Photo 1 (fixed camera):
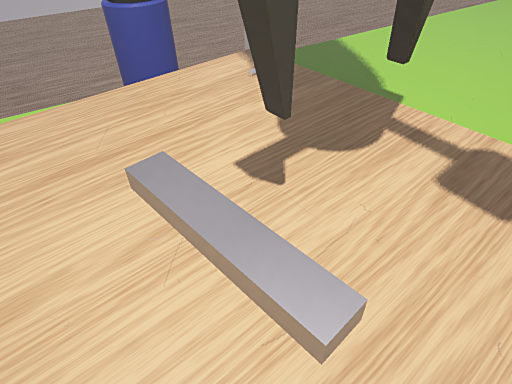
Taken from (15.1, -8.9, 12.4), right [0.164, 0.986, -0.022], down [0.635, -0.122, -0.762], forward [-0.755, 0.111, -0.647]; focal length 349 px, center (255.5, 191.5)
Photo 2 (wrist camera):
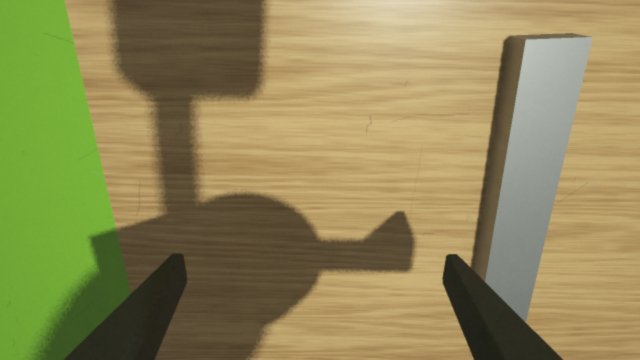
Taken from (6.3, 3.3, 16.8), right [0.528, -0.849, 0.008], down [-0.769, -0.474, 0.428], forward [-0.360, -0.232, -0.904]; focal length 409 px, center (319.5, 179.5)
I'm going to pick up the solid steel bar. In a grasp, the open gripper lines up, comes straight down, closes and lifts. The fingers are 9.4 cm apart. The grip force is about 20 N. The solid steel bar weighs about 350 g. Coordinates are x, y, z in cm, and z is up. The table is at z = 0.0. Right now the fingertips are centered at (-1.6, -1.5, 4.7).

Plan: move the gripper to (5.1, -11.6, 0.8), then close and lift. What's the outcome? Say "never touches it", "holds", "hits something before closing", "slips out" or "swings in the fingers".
holds
